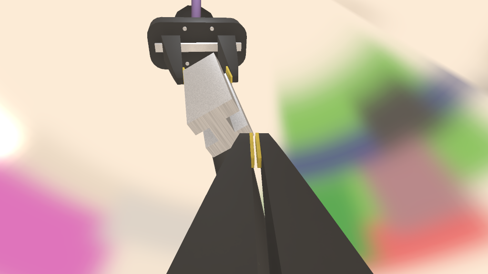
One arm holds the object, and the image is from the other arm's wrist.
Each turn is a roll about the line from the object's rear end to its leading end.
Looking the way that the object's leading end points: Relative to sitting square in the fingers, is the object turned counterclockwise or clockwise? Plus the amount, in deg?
Clockwise, 29.5°
